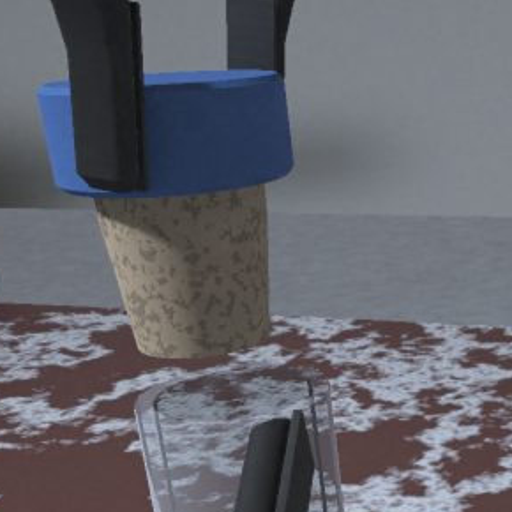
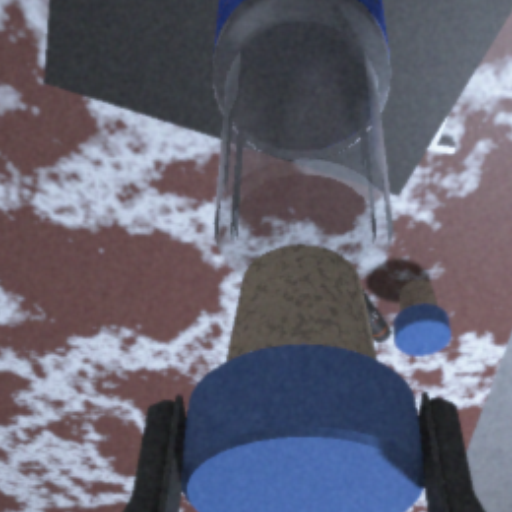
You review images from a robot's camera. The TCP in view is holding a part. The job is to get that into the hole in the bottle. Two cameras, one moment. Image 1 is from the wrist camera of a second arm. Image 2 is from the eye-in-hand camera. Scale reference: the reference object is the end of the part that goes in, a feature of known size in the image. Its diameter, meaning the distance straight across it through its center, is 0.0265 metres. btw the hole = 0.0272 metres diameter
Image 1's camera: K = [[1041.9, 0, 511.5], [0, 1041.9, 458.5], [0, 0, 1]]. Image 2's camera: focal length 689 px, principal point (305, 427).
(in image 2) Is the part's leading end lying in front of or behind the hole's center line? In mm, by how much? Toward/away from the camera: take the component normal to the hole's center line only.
Behind, 4.4 mm

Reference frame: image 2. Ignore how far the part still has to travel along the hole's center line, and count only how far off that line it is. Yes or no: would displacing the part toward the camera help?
Yes

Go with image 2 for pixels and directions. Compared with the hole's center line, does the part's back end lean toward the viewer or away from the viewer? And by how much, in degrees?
0 degrees

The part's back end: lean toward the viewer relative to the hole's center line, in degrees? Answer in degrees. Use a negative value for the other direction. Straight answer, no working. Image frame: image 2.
0
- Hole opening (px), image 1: (233, 393)
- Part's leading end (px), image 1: (204, 338)
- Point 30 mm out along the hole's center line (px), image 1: (207, 220)
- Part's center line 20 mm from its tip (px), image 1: (186, 222)
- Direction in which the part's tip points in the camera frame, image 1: [0.04, 0.91, 0.40]
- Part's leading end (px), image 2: (301, 289)
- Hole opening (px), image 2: (303, 235)
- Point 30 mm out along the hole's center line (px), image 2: (305, 363)
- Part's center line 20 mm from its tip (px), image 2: (302, 377)
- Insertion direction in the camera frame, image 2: [-0.01, -0.85, 0.53]
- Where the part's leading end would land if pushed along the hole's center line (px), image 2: (300, 252)
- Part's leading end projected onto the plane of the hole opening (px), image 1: (213, 390)
